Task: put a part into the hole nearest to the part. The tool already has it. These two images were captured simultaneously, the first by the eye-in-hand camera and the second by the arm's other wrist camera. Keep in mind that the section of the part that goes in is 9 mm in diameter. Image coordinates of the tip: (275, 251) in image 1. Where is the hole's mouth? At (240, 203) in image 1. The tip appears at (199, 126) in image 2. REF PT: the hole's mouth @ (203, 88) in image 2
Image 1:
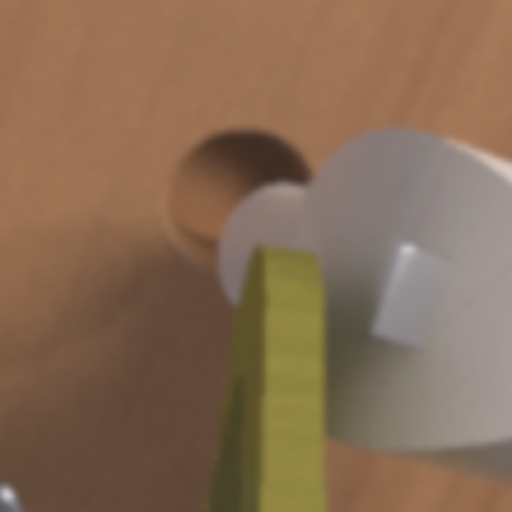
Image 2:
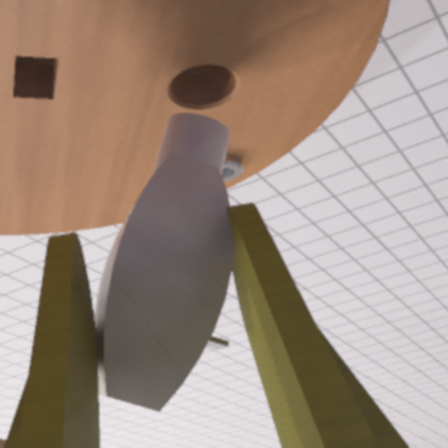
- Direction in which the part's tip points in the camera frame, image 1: [-0.57, -0.24, 0.78]
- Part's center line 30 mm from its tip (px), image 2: (143, 345)
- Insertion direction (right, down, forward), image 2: [-0.07, -0.80, 0.60]
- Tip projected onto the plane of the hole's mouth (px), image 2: (193, 86)
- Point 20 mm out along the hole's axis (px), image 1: (286, 312)
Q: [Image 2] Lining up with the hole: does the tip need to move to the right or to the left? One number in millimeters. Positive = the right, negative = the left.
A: 1
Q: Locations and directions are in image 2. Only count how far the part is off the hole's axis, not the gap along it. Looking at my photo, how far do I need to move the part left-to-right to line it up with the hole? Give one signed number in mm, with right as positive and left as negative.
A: +1 mm
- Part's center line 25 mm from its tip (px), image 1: (495, 324)
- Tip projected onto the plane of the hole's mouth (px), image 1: (259, 215)
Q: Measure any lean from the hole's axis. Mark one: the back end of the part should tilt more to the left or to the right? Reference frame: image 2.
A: right
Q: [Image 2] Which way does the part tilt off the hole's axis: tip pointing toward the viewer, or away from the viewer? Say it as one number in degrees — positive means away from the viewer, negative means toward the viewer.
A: -11
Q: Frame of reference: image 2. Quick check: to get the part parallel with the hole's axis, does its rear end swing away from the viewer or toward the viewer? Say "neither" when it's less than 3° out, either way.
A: Toward
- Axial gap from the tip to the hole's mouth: 7 mm
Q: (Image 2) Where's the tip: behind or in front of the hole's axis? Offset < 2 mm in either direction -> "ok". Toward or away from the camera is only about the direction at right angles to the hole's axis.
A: ok
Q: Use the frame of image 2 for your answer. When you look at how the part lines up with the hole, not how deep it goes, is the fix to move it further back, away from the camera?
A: Yes
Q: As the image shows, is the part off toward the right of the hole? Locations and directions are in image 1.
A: Yes
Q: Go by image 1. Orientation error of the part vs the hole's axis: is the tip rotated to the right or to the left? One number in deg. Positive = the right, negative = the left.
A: -23
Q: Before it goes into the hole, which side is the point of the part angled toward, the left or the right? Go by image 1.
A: It's angled toward the left.
